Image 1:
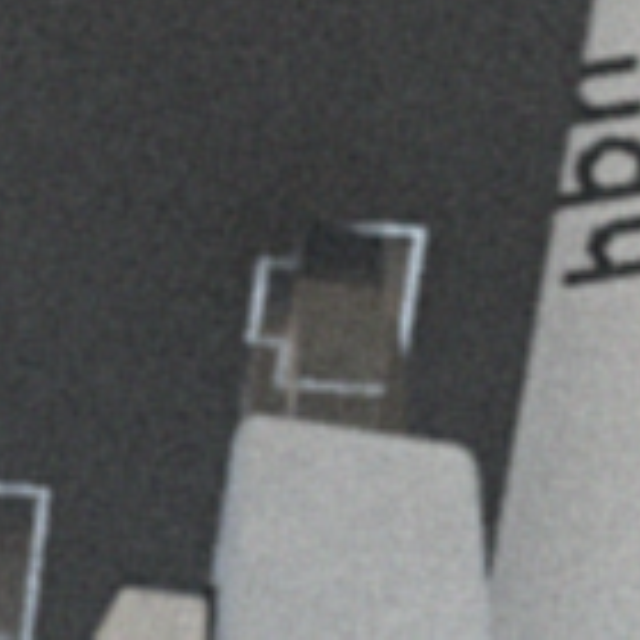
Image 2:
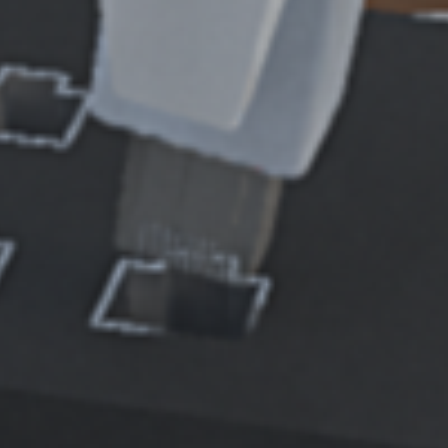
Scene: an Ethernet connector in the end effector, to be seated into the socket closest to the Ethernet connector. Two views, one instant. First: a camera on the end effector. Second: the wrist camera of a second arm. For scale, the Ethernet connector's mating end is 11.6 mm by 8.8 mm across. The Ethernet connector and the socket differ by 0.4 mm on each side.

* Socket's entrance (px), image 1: (349, 307)
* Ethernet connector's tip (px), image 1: (334, 371)
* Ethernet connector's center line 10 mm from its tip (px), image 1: (334, 503)
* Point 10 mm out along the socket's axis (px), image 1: (355, 456)
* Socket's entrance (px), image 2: (181, 302)
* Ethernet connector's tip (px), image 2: (191, 246)
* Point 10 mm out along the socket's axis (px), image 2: (173, 213)
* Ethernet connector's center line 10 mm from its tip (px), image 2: (208, 154)
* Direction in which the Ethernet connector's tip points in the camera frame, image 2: [-0.23, 0.77, 0.60]
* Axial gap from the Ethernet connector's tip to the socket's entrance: 5 mm
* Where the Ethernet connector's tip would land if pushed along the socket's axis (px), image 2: (196, 293)
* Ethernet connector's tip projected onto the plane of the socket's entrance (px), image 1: (331, 294)

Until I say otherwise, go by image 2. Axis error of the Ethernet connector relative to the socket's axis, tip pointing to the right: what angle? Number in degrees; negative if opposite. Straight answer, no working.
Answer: -12

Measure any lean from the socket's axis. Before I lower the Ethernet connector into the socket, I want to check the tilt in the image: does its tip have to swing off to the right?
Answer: Yes

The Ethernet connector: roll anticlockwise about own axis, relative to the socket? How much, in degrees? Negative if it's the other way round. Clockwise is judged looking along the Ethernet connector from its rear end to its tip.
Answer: -2

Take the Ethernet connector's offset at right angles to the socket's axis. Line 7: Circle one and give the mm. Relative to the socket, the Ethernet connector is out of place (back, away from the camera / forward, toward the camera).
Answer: Back, away from the camera, 1 mm

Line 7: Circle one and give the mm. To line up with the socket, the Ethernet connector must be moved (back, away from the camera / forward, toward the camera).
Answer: Forward, toward the camera, 1 mm

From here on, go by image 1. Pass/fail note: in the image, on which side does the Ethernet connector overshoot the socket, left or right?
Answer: Left

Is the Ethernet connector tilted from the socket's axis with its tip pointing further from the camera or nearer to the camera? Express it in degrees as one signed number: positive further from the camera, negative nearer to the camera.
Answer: 12

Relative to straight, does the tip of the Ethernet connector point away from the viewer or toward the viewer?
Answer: away
